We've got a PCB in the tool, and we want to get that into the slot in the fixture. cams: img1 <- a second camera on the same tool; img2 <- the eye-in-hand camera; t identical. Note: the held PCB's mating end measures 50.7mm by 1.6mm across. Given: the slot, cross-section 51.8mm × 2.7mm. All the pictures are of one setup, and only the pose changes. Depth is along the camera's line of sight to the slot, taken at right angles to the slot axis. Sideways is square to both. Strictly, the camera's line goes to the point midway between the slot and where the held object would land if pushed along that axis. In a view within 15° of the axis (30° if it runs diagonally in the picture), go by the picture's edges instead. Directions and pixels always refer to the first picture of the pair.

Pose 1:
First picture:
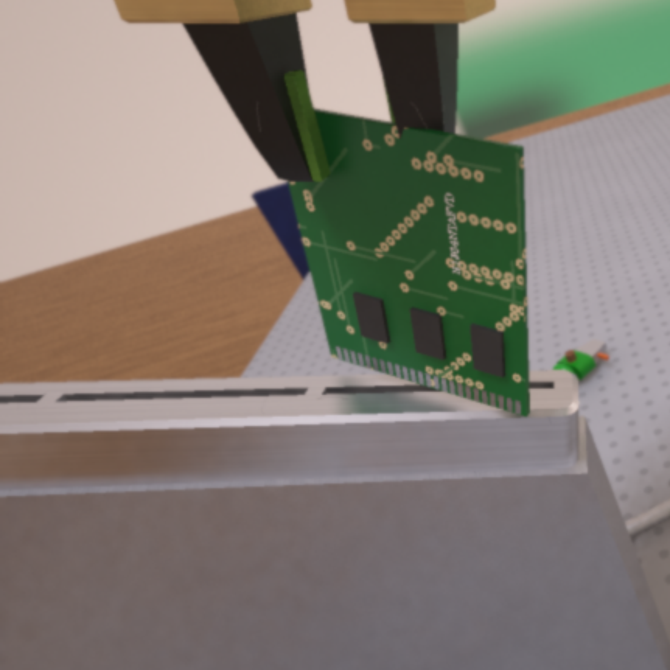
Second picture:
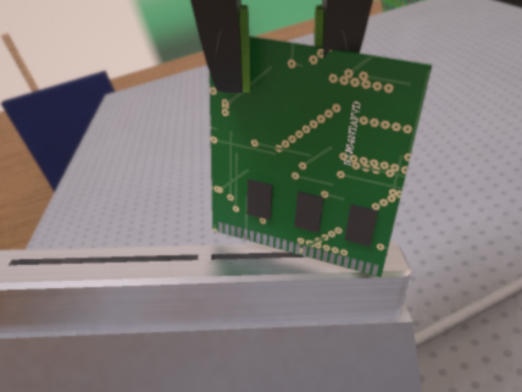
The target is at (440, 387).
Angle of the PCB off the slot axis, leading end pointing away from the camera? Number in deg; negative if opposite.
1.4

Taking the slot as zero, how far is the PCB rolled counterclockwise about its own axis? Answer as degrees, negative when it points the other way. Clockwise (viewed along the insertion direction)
-24.7

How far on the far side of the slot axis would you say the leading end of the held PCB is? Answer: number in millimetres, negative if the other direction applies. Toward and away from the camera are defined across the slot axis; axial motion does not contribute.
-1

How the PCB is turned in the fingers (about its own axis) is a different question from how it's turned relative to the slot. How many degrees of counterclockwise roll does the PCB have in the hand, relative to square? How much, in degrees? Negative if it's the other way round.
-20.0

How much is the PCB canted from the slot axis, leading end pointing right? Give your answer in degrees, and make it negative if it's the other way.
-1.6

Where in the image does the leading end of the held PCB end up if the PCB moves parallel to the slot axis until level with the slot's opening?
(428, 394)

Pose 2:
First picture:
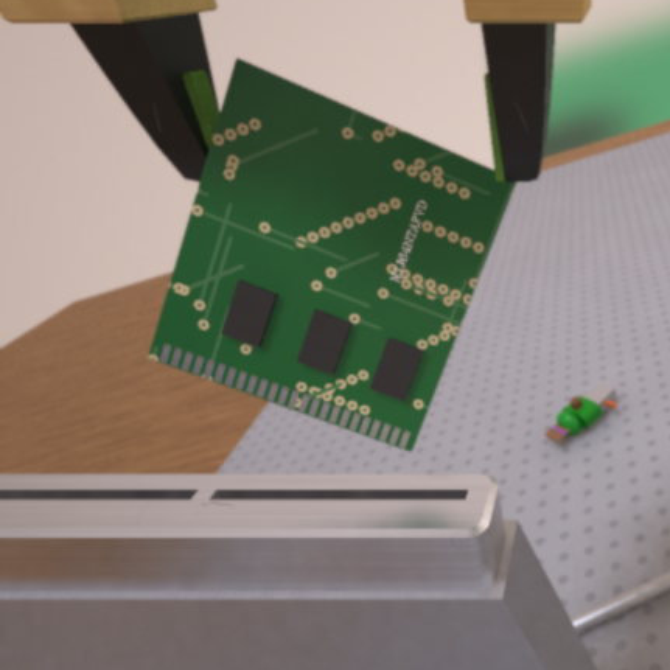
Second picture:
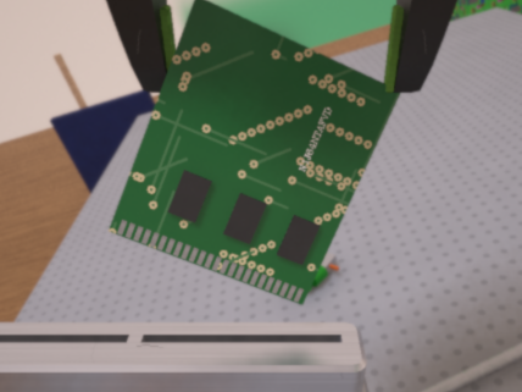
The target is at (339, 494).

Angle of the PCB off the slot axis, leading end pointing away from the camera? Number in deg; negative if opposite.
-3.2

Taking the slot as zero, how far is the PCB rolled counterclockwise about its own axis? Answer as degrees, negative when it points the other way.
0.0

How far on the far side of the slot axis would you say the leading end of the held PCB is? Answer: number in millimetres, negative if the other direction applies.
8

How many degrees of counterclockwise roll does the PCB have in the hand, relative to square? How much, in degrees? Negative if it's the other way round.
4.3

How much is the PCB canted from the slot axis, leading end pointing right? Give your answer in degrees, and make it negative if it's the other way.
-30.7

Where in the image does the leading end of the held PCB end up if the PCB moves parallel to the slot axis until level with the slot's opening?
(311, 478)

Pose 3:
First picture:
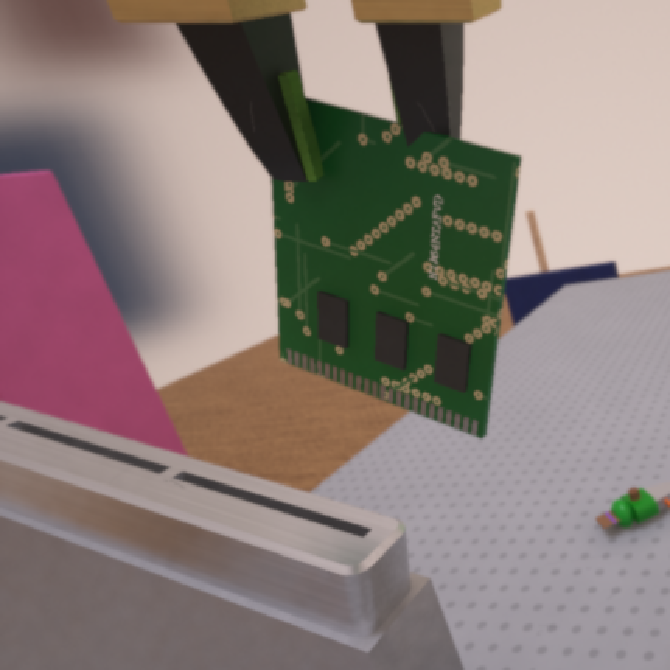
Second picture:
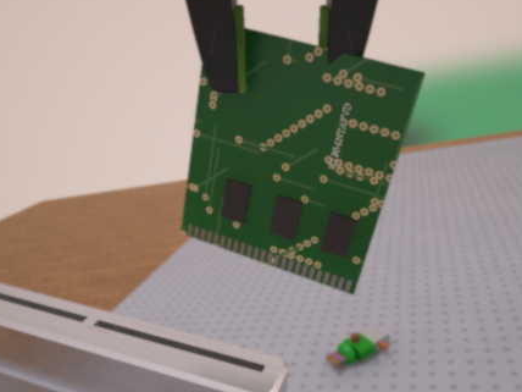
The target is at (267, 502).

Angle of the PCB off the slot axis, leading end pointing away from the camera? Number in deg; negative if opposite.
6.4

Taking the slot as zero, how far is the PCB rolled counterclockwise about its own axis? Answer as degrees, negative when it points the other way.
0.1

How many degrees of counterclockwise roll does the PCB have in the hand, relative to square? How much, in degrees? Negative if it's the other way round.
-18.5

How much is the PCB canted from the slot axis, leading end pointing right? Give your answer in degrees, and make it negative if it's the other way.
-5.9

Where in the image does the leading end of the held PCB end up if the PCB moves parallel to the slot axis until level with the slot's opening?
(389, 484)

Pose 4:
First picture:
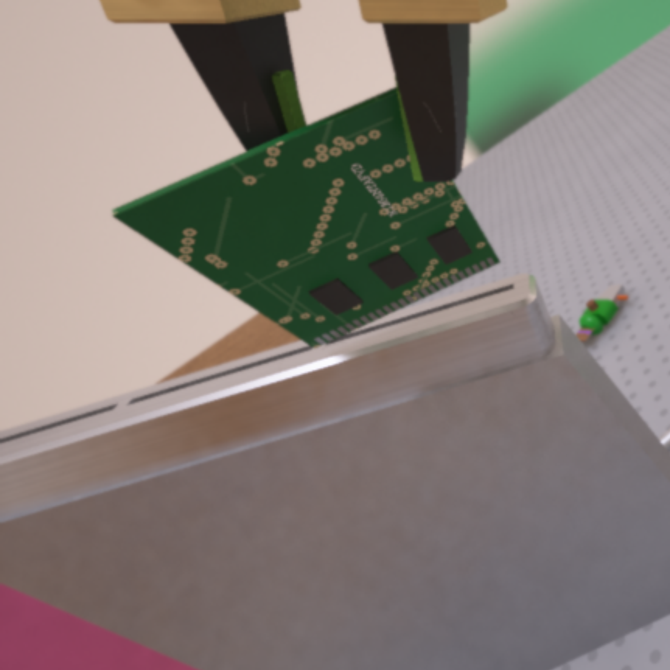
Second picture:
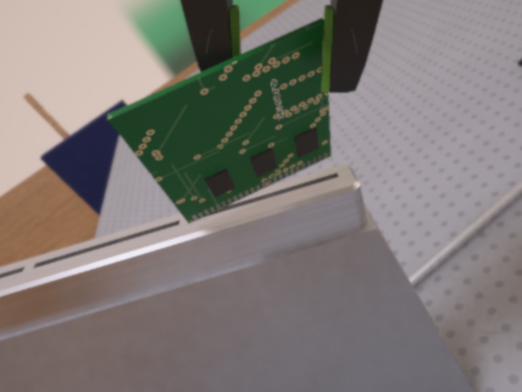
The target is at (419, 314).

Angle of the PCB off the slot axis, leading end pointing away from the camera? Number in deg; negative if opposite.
29.7

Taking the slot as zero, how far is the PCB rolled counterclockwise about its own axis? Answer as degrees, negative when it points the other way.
11.1

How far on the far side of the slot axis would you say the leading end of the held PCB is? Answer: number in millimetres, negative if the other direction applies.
-3

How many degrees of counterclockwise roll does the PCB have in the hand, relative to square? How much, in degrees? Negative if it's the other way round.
25.3

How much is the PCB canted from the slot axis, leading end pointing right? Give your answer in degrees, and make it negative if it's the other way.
9.2

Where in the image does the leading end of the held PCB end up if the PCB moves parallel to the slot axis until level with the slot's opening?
(418, 320)

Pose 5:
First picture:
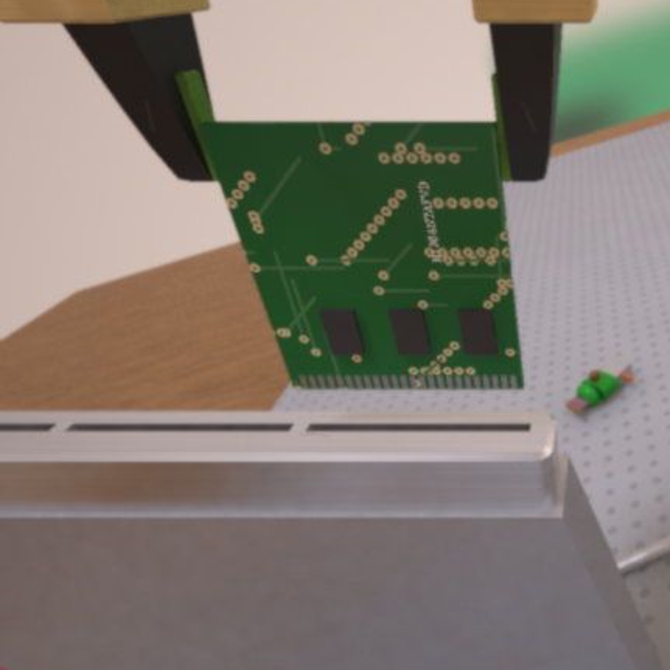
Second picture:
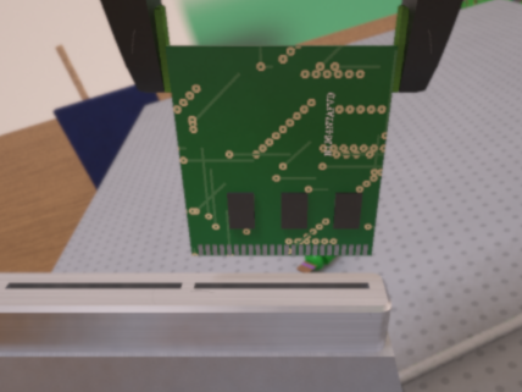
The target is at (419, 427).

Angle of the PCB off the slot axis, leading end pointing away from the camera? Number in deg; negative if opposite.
0.0

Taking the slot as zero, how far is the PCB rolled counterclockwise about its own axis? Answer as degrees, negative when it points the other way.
0.0

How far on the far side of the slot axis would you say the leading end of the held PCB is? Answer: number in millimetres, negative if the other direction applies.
0

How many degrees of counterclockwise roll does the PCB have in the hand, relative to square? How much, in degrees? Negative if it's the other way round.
0.0

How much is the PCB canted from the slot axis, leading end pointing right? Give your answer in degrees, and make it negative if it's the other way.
0.0

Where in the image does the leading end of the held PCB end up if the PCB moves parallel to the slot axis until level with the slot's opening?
(419, 427)
